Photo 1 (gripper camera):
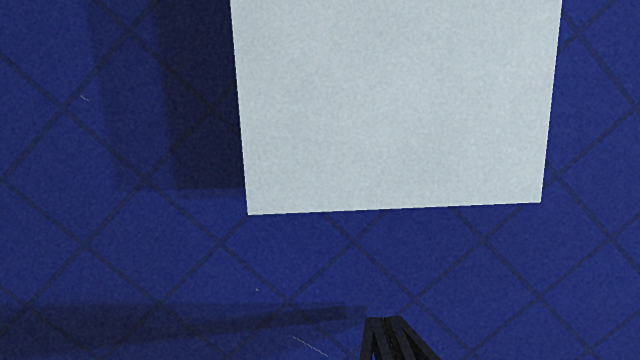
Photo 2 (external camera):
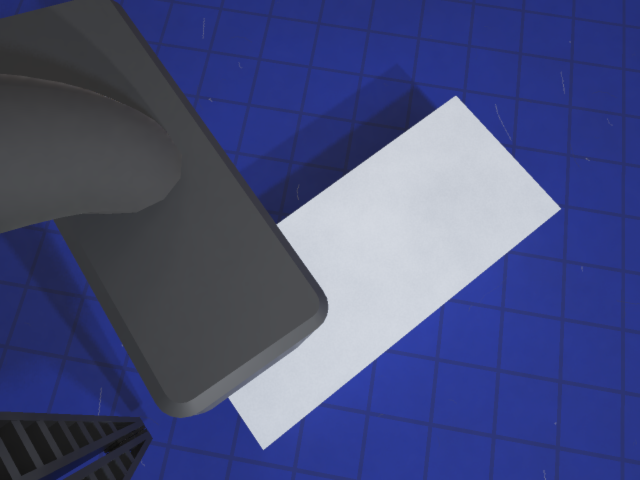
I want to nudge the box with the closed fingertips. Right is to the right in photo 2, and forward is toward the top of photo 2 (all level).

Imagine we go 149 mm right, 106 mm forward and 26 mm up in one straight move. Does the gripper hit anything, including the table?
Yes
